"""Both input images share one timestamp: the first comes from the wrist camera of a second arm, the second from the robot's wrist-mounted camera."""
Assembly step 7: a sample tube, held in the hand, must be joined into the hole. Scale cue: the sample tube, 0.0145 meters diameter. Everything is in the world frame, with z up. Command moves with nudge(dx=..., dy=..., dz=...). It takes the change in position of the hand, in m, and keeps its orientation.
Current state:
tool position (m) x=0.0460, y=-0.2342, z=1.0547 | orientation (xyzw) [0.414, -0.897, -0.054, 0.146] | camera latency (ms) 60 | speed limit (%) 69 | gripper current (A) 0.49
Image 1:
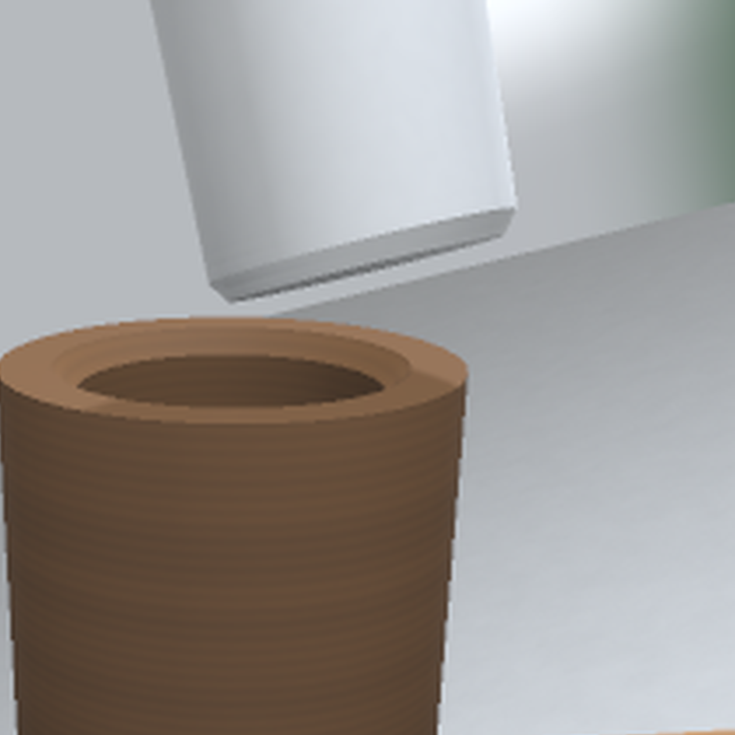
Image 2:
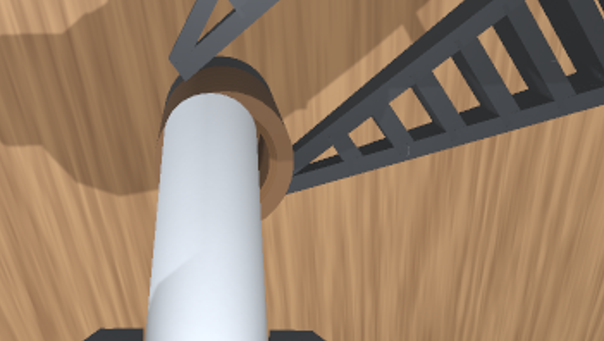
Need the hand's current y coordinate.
-0.2342 m

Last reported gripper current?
0.49 A
